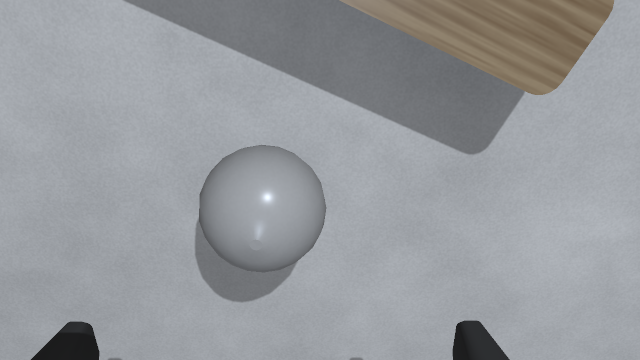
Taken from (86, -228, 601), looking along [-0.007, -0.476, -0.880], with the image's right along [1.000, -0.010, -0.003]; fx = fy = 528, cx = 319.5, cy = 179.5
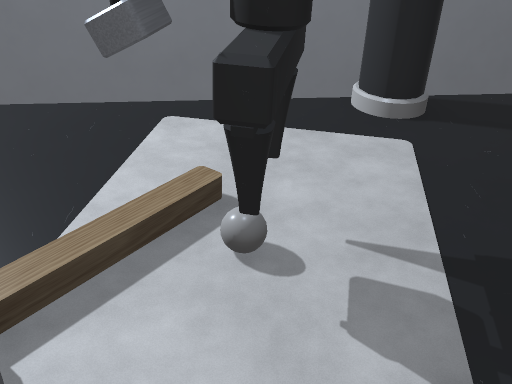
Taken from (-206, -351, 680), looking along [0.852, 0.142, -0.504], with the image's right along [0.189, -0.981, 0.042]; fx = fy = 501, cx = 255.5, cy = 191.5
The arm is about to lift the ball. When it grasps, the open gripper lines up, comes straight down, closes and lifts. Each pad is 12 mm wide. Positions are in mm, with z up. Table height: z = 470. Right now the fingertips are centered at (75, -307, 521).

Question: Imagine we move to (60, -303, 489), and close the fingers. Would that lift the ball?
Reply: Yes.
